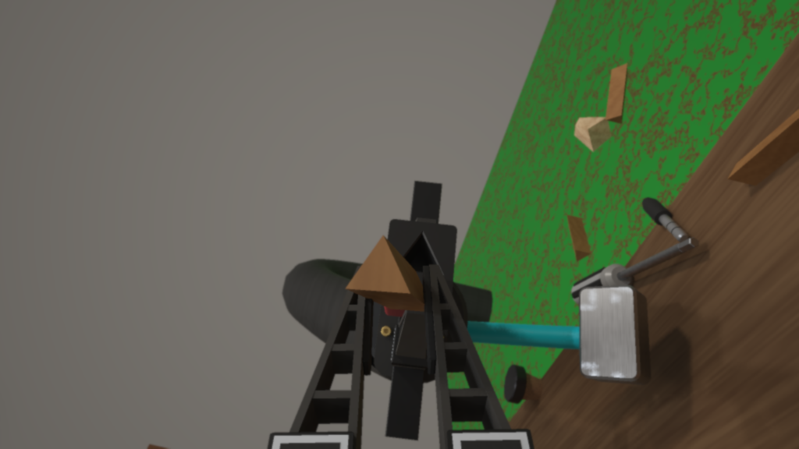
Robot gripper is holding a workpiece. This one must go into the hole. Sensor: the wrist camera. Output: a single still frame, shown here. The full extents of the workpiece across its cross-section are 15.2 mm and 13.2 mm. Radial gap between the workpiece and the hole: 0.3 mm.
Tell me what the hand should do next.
Swing the workpiece's rear end 10.2 degrees right and 4.3 degrees up in the image, pivoting on its tip. Shift the workpiece 2.5 mm right and 14.6 mm up in the image. Then guide it straight in.

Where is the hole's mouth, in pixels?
(419, 258)

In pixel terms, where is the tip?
(413, 297)

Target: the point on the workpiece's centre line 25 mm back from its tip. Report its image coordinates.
(400, 287)

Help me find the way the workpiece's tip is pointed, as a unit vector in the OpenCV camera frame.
[0.18, 0.26, 0.95]

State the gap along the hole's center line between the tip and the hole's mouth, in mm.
4.0 mm

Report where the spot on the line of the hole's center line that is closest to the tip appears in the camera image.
(420, 255)

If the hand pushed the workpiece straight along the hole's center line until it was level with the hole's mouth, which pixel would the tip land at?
(413, 299)
